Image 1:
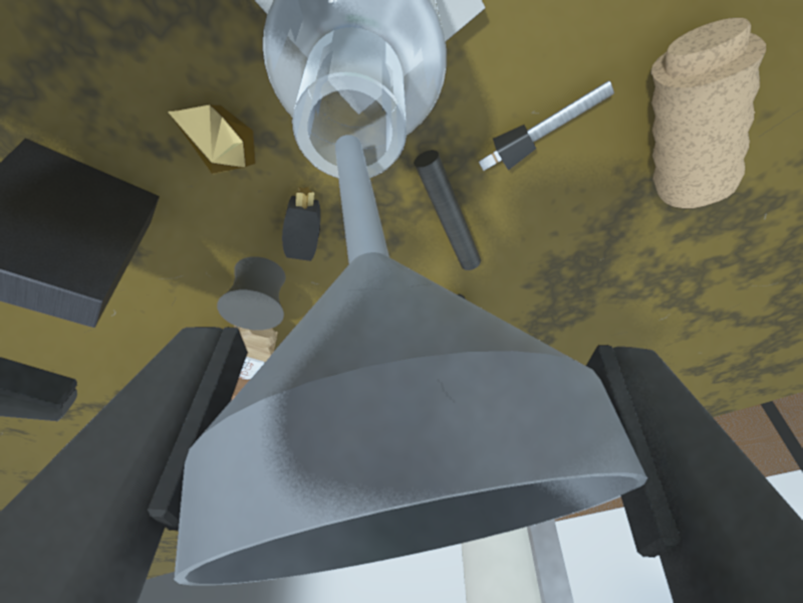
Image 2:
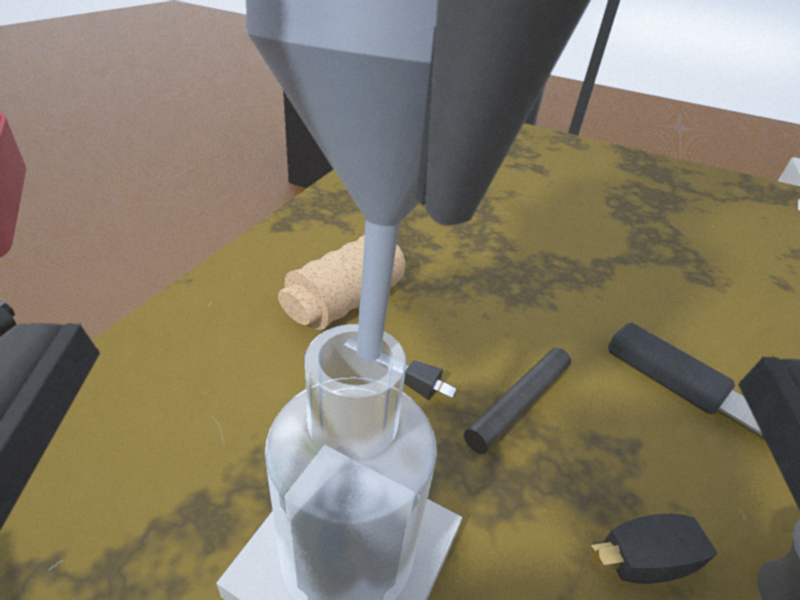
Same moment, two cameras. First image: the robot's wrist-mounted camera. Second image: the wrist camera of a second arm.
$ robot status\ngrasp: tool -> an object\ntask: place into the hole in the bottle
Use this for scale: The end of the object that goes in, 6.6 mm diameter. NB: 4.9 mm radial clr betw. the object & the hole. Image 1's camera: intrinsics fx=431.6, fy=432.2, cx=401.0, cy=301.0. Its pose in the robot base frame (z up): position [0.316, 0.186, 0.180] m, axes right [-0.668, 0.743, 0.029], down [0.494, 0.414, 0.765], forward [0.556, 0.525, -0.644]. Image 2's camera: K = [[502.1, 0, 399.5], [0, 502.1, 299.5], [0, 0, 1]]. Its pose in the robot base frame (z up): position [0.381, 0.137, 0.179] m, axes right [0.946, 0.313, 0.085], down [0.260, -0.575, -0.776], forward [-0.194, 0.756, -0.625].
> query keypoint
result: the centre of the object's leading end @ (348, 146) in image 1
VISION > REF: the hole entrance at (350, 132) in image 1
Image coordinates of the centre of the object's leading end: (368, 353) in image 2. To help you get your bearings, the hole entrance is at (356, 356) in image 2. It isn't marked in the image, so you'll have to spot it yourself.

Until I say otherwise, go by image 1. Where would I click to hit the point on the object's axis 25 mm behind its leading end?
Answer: (365, 239)

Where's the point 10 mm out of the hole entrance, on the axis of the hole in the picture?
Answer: (347, 160)

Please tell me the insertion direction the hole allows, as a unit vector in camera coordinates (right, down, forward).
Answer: [-0.03, -0.76, 0.64]

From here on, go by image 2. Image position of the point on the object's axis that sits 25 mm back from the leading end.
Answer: (379, 248)

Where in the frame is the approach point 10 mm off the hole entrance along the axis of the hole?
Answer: (357, 322)

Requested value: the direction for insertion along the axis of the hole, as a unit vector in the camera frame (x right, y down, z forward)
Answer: [-0.09, 0.78, 0.63]

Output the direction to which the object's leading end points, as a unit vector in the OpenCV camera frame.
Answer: [-0.12, 0.87, 0.47]

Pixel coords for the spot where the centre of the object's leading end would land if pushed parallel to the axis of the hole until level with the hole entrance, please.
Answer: (368, 355)

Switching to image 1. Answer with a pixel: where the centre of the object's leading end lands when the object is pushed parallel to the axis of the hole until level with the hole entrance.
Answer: (348, 145)

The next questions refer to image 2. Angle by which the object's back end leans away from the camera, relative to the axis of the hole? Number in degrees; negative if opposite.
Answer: 10.4

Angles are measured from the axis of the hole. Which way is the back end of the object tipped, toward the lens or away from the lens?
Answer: Away from the lens

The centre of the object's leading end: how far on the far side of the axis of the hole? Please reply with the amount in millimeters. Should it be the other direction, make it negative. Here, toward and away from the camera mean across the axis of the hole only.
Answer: 0.5

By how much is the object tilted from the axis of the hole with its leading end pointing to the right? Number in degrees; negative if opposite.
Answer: -2.2
